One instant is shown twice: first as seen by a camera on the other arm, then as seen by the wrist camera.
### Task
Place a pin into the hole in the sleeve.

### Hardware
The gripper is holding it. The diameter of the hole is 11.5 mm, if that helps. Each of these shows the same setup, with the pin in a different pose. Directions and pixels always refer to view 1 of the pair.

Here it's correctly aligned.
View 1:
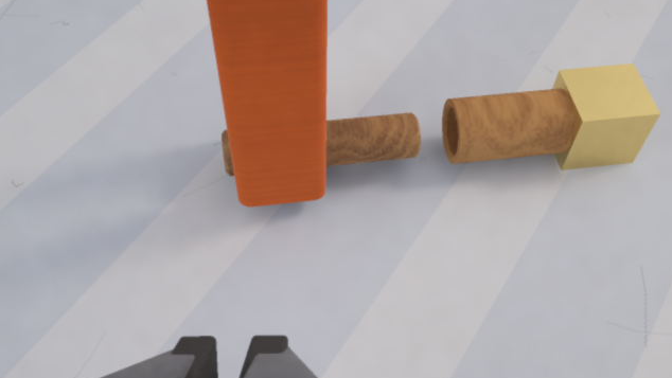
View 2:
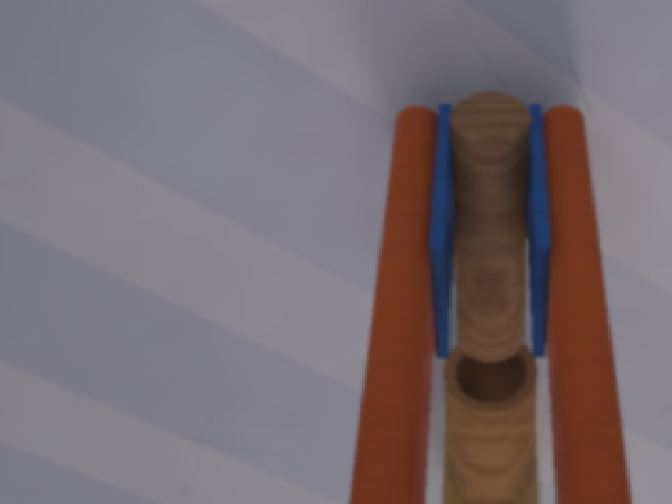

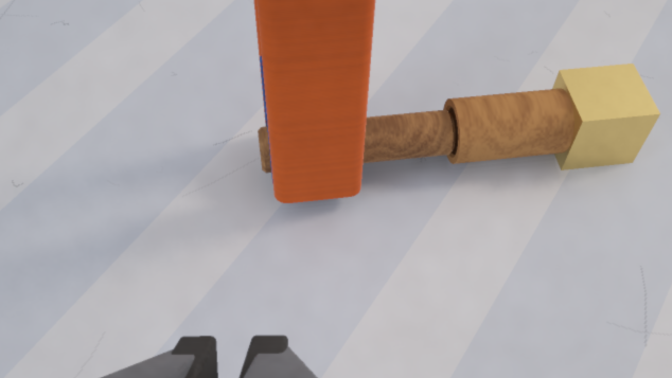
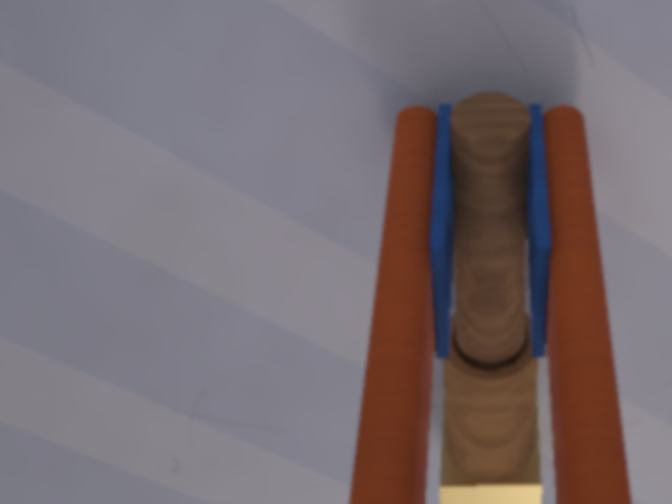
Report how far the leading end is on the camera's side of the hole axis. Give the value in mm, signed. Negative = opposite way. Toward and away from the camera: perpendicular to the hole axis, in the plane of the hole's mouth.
0

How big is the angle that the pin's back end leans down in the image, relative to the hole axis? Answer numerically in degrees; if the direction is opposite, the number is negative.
0.0

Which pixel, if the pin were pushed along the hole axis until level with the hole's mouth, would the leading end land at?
(450, 131)

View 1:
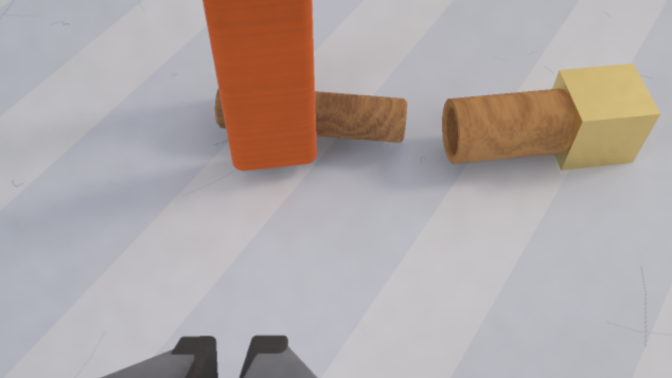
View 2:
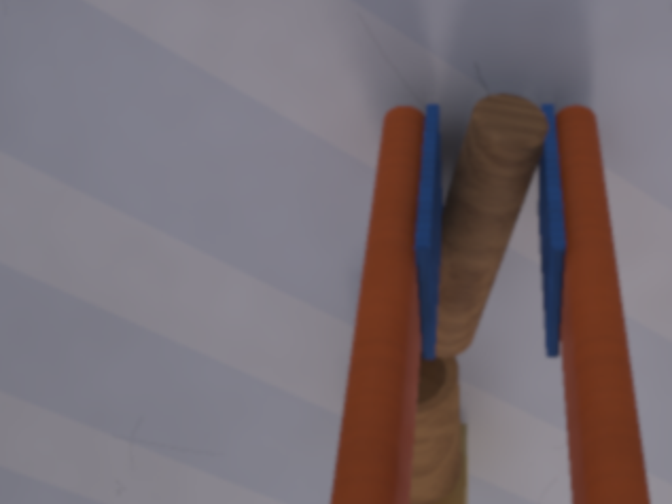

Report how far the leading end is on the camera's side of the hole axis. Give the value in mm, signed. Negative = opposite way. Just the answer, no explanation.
-4

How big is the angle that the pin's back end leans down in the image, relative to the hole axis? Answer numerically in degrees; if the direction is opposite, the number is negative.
-10.1

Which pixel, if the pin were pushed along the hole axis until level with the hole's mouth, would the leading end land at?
(445, 117)

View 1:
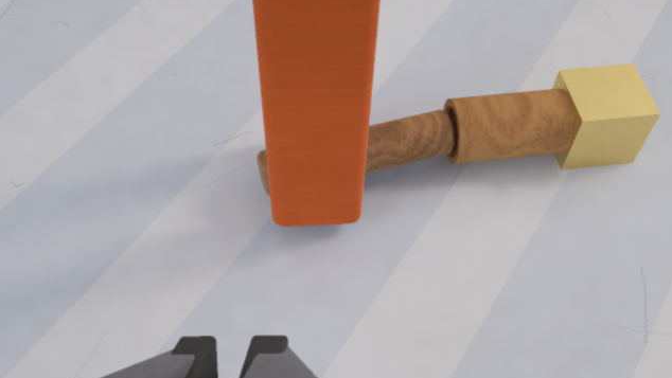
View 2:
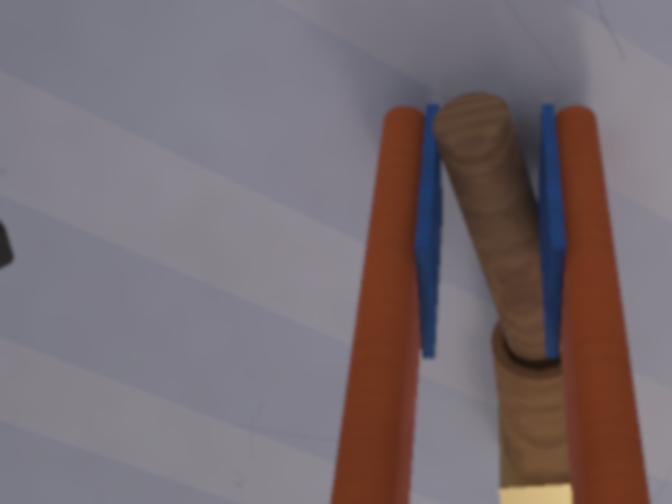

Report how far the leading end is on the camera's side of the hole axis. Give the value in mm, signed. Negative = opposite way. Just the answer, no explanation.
0

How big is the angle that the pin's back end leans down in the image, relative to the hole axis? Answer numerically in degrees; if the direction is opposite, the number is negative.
7.3

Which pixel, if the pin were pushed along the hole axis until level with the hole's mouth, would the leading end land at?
(450, 130)

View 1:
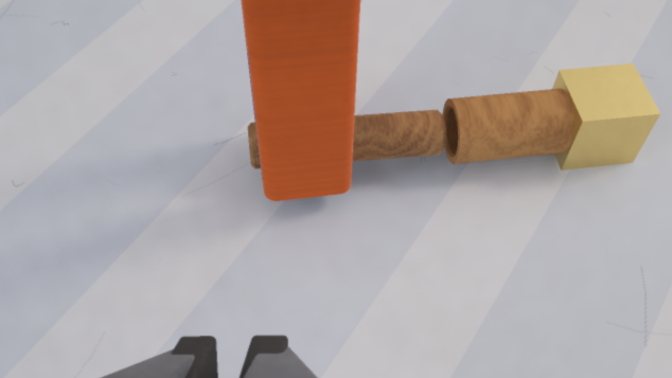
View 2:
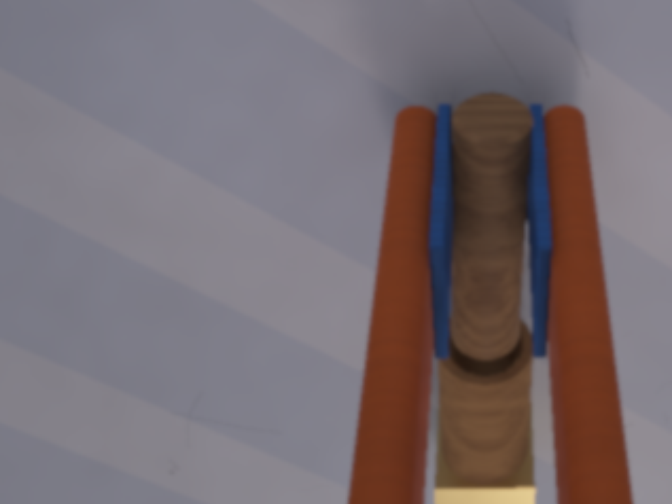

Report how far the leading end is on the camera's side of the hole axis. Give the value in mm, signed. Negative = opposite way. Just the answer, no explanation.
0

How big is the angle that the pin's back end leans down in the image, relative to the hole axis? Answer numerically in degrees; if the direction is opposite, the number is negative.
-1.3

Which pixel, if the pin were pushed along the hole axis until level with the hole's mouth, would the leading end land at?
(450, 131)

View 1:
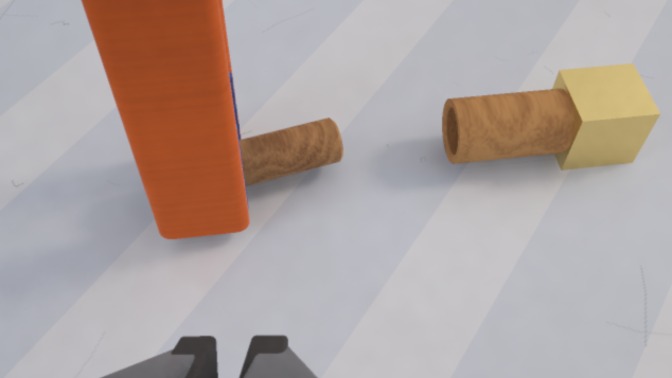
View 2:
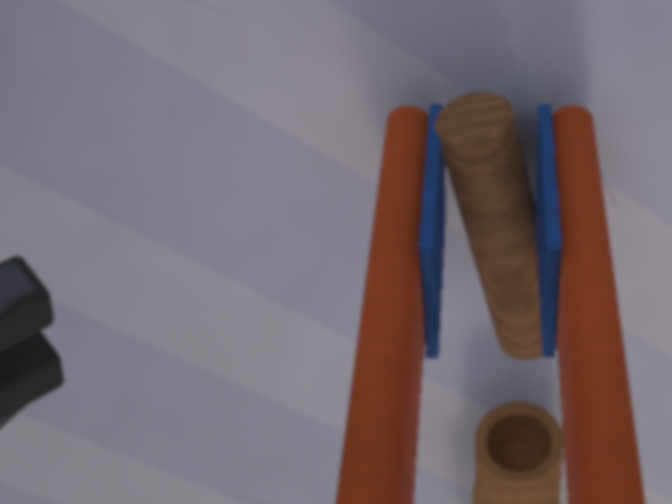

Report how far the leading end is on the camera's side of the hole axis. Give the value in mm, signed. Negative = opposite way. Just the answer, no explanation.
-1

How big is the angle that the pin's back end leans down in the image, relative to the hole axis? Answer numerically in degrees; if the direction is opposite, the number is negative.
8.5

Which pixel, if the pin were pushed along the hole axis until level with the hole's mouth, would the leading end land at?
(448, 128)
